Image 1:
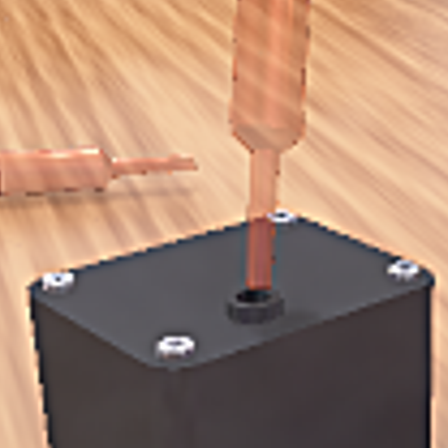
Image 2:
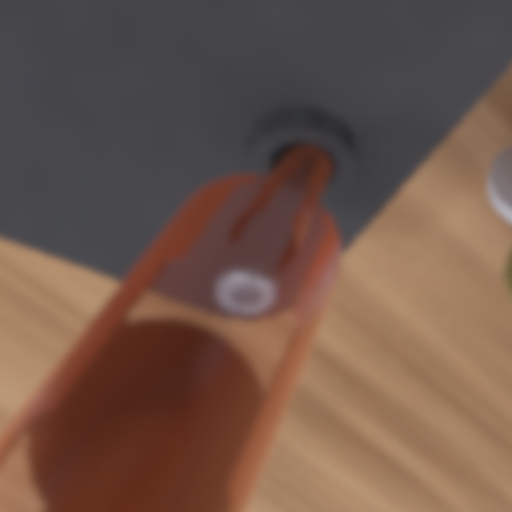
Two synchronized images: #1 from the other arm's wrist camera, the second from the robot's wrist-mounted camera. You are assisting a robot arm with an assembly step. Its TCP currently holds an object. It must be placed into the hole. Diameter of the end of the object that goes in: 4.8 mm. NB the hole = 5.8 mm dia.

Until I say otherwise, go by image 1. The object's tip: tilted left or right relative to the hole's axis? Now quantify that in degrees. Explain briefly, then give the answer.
Tip at [258, 288]
30 mm back along its center line: [268, 103]
If it were straight, that would be at [249, 104]
The difference has a component of 19.4 px right
At about 6.52 px/mm, that's 19.4 / 6.52 = 3.0 mm
Its back end leans asin(3.0 / 30) = 6° that way, so its tip points left
Final answer: Left, 6°

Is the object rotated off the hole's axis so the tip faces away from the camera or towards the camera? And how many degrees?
Towards, 29°
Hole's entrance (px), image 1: [253, 296]
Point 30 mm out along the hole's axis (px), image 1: [243, 113]
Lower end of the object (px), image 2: [307, 167]
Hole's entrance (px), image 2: [301, 167]
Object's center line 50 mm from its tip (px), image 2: [175, 391]
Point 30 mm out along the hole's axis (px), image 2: [287, 455]
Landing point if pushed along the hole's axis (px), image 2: [307, 158]
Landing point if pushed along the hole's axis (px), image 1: [258, 294]
